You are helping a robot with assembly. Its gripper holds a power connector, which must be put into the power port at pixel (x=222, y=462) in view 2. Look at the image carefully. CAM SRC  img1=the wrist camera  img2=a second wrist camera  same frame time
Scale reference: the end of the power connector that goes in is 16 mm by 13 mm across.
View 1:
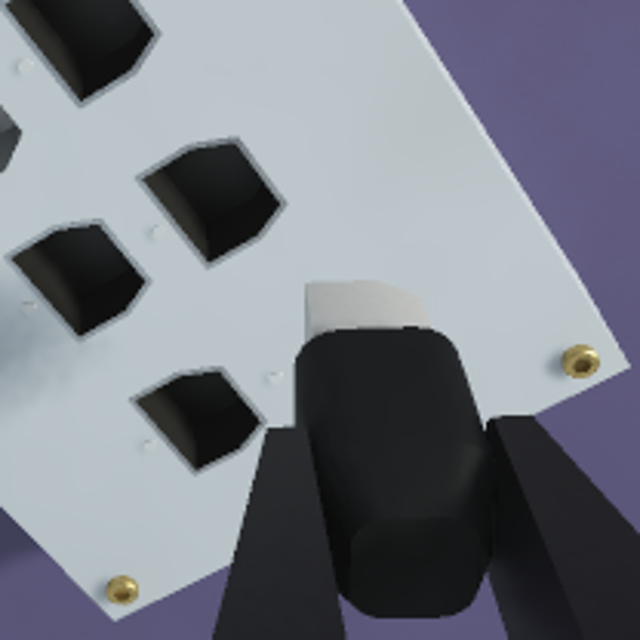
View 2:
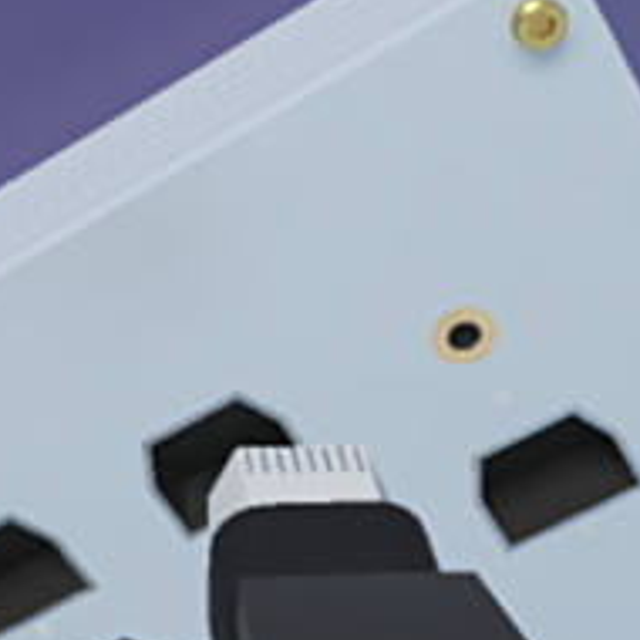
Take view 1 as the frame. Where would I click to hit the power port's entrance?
(216, 197)

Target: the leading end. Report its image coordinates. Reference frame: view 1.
(361, 337)

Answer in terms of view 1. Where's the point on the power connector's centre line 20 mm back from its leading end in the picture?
(389, 461)

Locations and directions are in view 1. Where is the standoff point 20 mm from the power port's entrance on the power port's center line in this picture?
(224, 283)

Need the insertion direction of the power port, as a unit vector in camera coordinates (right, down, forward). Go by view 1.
[0.01, -0.43, 0.90]

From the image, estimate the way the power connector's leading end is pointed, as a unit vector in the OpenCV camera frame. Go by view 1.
[0.03, -0.42, 0.91]

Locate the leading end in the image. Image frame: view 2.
(296, 503)

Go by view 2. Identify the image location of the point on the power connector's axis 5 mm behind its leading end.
(305, 539)

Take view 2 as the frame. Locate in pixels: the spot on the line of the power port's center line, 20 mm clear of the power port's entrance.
(245, 581)

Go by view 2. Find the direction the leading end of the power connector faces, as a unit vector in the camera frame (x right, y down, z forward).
[0.00, -0.45, 0.89]

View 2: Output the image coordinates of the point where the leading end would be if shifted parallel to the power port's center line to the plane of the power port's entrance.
(255, 346)

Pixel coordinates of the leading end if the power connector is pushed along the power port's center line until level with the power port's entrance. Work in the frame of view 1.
(329, 213)

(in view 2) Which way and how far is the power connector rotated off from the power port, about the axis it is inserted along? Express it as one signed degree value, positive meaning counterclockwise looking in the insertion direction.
-31°

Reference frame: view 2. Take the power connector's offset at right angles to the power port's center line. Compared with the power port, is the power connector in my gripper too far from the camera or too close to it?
It's too close to the camera.

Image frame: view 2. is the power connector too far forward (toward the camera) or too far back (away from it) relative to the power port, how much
too far forward, 14.1 mm

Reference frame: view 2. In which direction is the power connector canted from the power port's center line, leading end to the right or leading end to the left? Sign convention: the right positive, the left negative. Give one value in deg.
+1

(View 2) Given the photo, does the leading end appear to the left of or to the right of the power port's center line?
right

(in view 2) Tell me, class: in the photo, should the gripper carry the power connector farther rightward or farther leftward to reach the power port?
It should carry it farther leftward.

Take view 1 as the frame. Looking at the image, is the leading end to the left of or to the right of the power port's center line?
right
